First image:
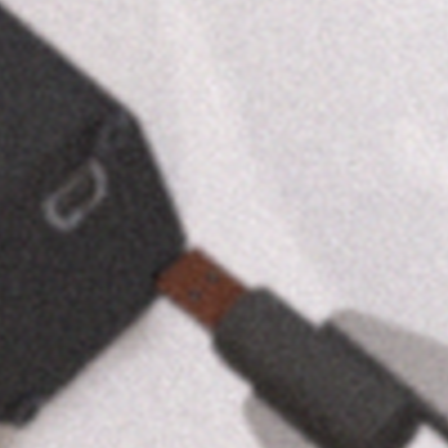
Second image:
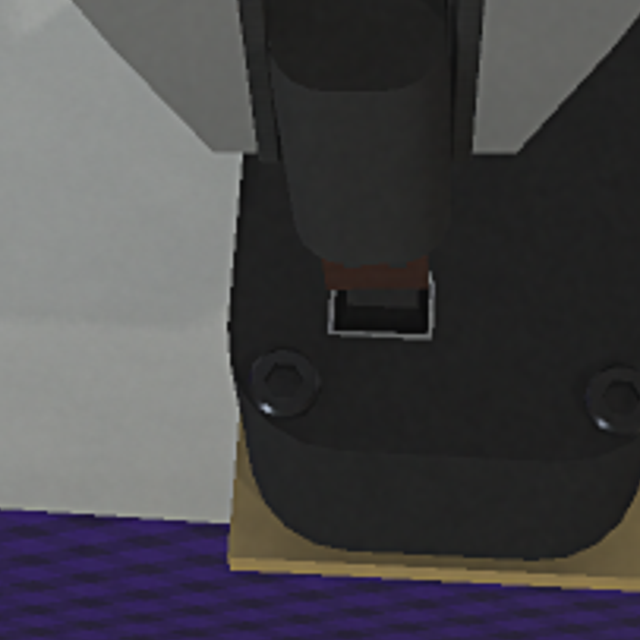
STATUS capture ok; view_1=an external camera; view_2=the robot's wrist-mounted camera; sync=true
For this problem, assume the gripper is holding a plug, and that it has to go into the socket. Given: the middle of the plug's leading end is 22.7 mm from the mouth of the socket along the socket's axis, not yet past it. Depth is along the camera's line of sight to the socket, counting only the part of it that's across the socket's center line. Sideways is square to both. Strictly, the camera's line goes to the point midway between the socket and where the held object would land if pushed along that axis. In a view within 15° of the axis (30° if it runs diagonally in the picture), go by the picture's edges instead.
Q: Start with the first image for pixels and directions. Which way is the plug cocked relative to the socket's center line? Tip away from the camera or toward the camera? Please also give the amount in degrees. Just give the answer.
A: 0°
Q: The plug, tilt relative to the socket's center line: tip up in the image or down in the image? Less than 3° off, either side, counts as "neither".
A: neither
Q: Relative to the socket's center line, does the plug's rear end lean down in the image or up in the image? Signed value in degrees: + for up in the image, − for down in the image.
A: 1
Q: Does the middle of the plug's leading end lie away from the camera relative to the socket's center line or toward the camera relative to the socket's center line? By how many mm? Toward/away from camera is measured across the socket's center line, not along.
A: toward, 4.6 mm
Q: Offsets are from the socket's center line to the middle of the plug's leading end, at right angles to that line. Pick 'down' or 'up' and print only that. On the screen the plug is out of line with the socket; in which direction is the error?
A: up
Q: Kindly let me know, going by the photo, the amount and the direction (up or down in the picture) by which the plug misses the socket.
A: Up, 1.1 mm
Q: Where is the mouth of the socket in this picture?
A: [76, 197]
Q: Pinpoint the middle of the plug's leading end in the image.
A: [180, 274]
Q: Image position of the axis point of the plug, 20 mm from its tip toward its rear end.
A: [282, 355]
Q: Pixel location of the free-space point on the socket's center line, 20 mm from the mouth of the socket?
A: [173, 279]
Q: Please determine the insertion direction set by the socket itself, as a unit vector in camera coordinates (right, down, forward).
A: [-0.75, -0.56, 0.35]
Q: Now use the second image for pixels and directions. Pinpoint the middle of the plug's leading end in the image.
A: [377, 247]
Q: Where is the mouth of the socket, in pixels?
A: [382, 291]
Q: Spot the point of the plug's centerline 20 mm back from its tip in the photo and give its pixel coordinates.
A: [368, 141]
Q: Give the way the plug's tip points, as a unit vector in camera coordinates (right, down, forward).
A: [0.03, 0.44, 0.90]
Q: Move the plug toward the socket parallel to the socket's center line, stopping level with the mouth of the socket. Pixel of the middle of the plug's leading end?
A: [378, 342]
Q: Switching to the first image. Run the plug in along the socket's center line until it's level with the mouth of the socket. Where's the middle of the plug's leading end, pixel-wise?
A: [70, 181]
